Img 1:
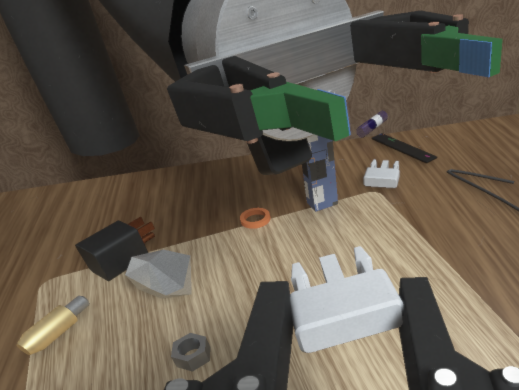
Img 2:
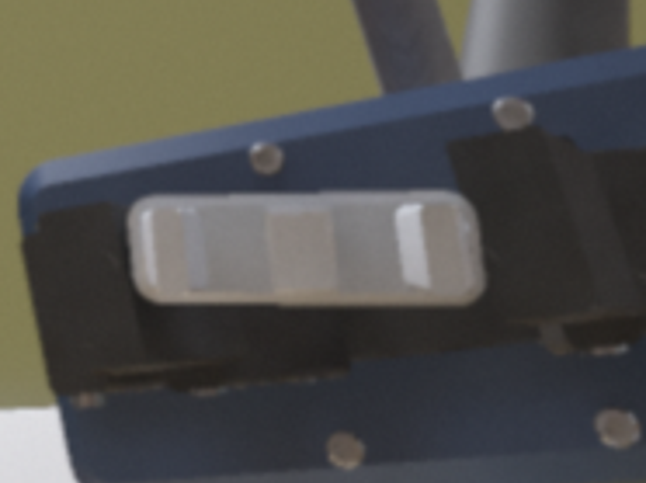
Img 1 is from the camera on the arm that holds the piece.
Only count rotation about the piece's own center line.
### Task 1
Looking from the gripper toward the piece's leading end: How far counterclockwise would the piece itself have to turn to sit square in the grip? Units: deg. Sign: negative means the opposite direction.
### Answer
-8.7
